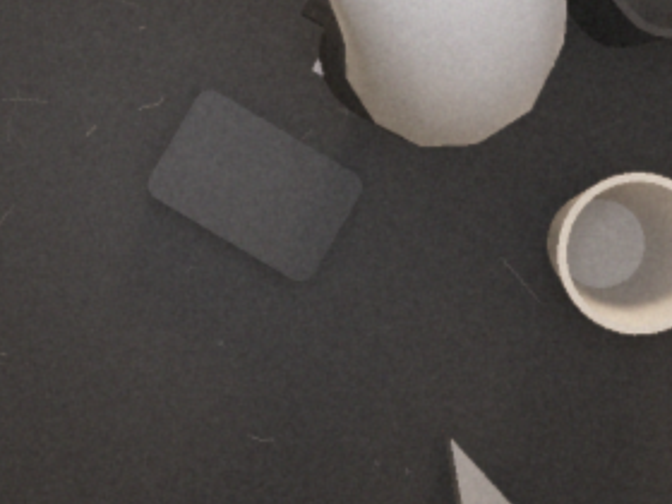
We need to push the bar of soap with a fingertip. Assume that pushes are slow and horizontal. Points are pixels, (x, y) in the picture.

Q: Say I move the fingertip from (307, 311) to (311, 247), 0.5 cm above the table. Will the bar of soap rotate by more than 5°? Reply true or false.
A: true
